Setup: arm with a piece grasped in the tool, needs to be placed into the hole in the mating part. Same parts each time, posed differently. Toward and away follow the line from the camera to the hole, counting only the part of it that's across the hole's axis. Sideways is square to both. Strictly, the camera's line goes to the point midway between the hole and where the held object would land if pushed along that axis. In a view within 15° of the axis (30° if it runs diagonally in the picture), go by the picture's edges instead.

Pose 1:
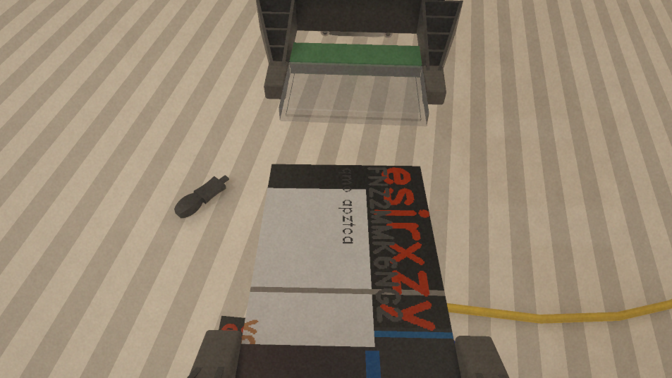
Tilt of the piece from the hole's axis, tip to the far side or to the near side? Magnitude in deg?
3° to the far side
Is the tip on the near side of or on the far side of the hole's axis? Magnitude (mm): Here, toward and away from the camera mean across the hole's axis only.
1.6 mm to the far side
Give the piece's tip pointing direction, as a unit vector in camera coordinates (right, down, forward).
[0.03, -0.66, 0.75]

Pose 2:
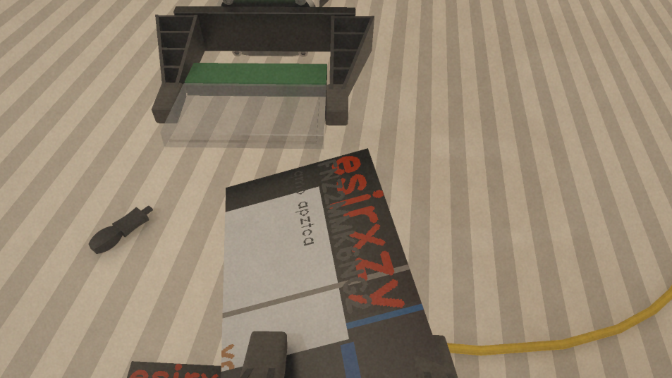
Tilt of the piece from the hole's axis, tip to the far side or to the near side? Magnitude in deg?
3° to the far side
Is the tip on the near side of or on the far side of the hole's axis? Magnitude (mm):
2.5 mm to the far side
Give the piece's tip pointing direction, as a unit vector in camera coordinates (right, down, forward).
[-0.14, -0.65, 0.75]

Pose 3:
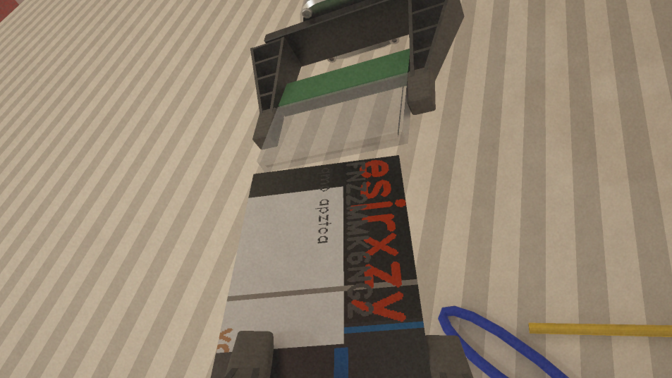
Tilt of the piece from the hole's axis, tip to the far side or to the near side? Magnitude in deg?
6° to the far side
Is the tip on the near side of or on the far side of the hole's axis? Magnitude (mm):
0.0 mm
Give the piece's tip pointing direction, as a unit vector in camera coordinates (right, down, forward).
[0.03, -0.66, 0.75]

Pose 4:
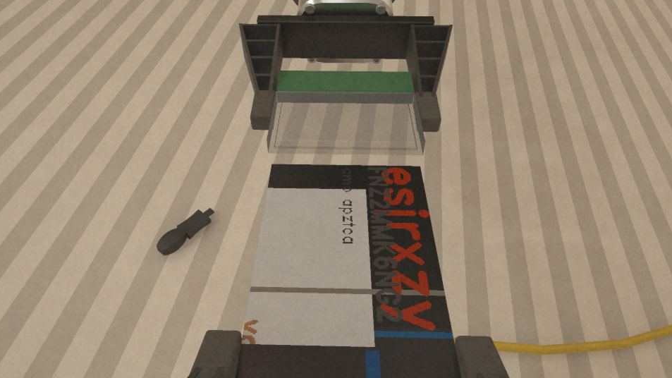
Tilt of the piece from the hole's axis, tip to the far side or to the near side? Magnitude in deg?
0°
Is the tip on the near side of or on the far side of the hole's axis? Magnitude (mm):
0.0 mm
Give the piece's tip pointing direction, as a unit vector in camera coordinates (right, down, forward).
[0.03, -0.66, 0.75]

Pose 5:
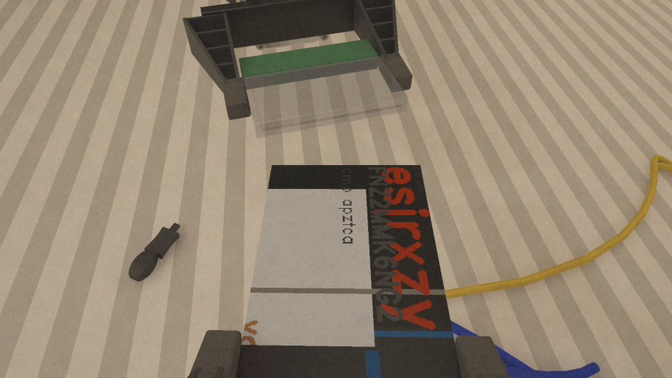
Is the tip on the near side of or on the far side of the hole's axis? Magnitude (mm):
8.7 mm to the far side
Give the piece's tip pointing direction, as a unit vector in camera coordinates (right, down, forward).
[0.03, -0.66, 0.75]

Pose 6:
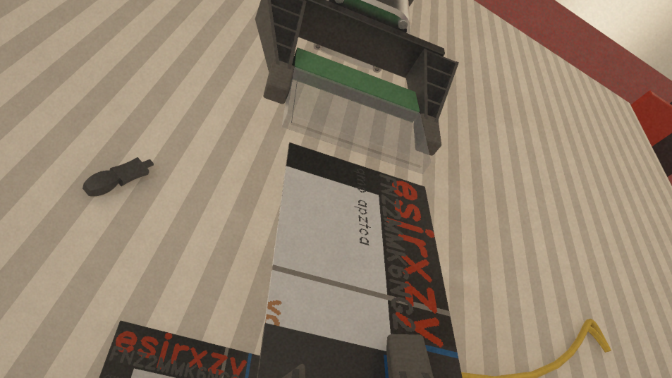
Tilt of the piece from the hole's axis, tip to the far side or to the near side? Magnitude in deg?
0°
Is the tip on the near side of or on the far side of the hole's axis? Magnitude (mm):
0.1 mm to the far side
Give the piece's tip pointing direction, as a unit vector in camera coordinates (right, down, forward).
[0.03, -0.66, 0.75]

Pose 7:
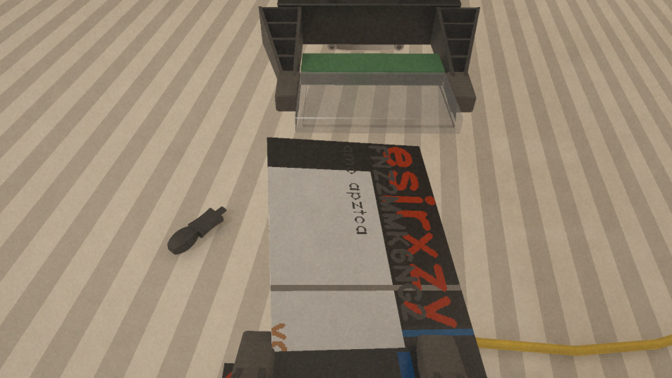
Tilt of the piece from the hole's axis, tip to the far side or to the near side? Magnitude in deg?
13° to the near side
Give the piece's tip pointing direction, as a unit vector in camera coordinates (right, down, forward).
[-0.09, -0.78, 0.62]

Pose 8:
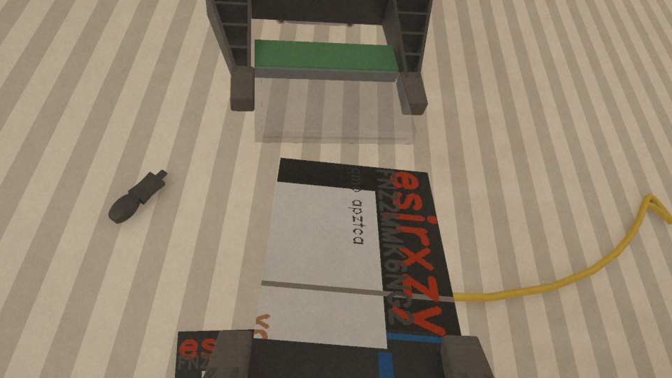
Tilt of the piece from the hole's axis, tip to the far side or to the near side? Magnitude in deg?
11° to the far side
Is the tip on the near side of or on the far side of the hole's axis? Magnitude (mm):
6.0 mm to the far side
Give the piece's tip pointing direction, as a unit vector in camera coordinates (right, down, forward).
[0.03, -0.66, 0.75]
